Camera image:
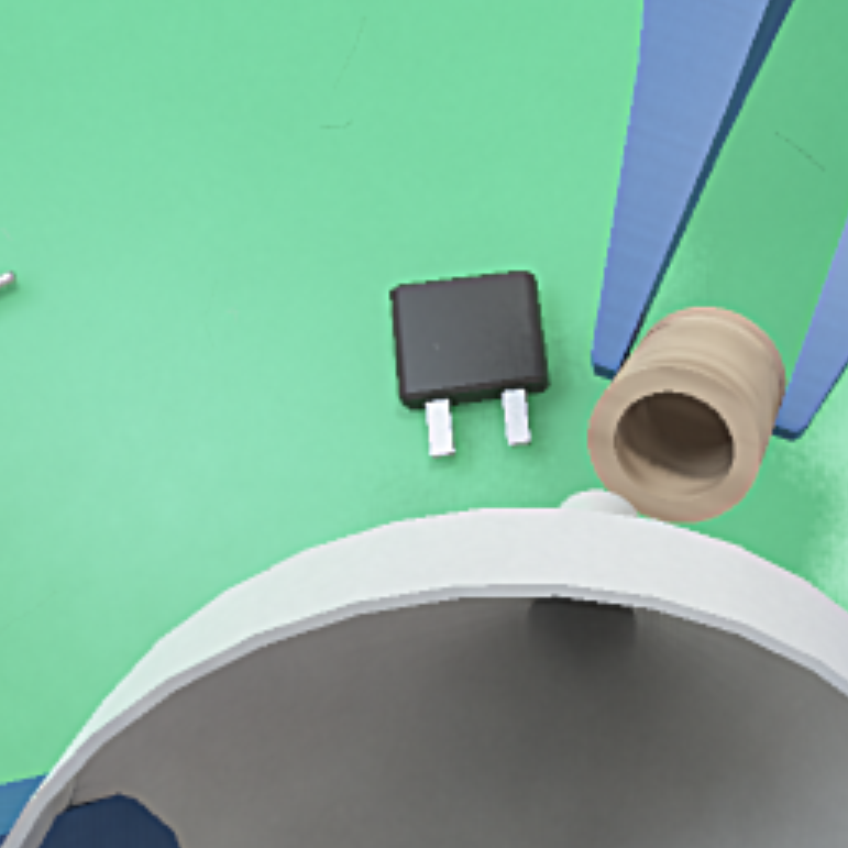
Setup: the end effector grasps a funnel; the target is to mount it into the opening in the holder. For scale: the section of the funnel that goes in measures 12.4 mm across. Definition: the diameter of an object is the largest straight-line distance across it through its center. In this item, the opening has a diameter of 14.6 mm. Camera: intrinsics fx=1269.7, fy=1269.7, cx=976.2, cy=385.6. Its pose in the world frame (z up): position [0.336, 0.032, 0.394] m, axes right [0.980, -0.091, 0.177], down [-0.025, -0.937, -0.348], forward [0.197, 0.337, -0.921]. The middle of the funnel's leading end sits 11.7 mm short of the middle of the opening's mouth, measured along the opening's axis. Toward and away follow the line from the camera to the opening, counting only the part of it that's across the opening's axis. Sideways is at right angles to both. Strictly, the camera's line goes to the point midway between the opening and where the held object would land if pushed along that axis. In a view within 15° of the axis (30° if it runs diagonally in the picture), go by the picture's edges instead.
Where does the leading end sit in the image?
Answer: [596, 529]
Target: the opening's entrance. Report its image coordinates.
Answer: [674, 446]
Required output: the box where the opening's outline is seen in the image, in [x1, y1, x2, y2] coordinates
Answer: [614, 391, 734, 500]
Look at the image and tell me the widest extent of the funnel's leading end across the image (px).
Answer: 90 px
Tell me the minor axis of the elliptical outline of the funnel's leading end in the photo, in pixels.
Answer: 77 px
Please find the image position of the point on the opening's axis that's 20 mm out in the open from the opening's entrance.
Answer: [632, 525]
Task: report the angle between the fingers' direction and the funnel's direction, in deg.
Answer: 23°
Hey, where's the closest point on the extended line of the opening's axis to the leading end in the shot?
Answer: [651, 490]
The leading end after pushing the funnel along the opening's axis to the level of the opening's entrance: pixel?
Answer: [622, 483]
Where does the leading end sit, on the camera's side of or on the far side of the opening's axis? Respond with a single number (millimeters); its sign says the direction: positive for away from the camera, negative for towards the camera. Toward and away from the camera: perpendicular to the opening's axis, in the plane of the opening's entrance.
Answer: 7.8
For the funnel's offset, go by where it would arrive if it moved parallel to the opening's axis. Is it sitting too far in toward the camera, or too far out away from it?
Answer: Too far out away from it
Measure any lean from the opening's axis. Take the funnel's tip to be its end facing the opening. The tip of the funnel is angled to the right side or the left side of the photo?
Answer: It is angled to the left side.
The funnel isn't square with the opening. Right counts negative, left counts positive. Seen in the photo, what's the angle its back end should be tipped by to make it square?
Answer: 9°
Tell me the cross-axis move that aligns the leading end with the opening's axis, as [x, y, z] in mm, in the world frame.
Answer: [6.4, 3.1, 4.6]
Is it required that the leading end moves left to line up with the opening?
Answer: no
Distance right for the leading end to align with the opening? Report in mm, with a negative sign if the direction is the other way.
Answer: 3.3
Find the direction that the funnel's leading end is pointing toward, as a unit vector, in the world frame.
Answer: [-0.01, 0.65, -0.76]
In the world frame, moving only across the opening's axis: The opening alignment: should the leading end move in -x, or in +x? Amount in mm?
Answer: +x, 6.4 mm
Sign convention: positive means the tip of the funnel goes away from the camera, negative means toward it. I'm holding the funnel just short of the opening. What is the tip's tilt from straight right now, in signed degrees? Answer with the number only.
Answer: 8
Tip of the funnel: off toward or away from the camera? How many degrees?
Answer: Away, 8°
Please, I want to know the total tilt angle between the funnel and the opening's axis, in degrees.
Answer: 12°
